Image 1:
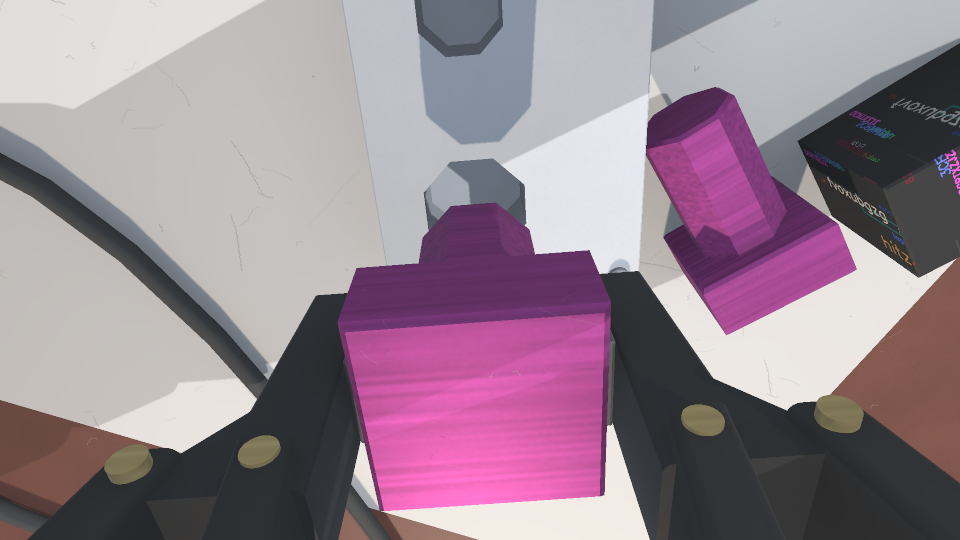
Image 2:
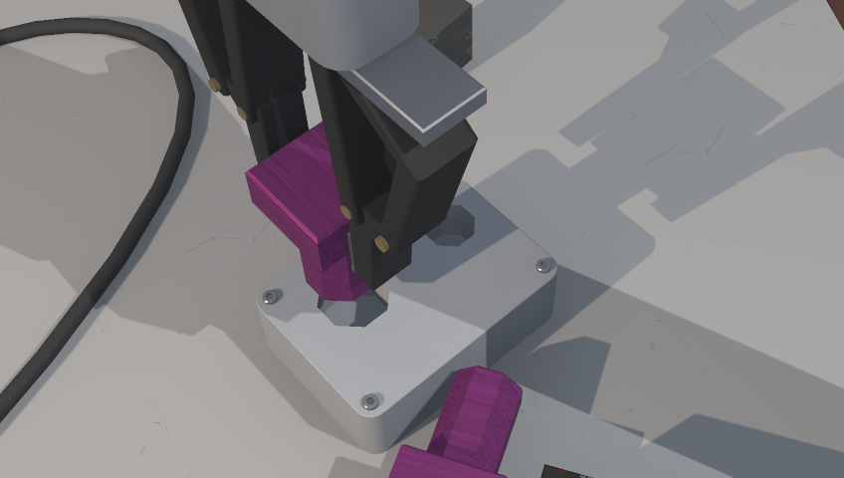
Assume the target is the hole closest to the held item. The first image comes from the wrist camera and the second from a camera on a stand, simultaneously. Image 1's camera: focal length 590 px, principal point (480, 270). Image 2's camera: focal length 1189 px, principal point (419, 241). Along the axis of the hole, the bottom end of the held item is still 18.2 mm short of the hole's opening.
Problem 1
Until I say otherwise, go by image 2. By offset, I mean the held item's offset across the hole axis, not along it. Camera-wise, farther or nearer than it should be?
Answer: Nearer

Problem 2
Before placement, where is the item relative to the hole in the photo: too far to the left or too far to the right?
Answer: It's too far to the left.

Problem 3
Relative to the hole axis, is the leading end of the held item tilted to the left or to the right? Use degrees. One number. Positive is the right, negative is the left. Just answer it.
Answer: 0

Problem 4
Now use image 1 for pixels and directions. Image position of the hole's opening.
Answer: (475, 208)

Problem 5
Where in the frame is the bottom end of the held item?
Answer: (477, 251)

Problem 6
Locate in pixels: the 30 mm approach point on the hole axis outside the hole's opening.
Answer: (477, 263)

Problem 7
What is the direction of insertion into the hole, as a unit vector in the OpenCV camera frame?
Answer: [-0.02, -0.47, 0.88]

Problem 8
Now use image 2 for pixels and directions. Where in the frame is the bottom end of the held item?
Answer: (342, 272)

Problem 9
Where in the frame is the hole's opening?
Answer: (353, 296)

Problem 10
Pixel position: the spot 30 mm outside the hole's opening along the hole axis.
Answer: (346, 248)

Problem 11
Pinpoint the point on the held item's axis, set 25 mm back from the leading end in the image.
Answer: (335, 230)

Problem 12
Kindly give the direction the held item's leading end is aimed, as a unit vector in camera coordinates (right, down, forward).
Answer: [0.03, 0.57, 0.82]

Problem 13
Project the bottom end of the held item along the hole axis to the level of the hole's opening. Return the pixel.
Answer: (346, 300)

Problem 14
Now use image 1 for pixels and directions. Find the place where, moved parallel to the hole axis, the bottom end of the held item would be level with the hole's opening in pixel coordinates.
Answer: (476, 219)
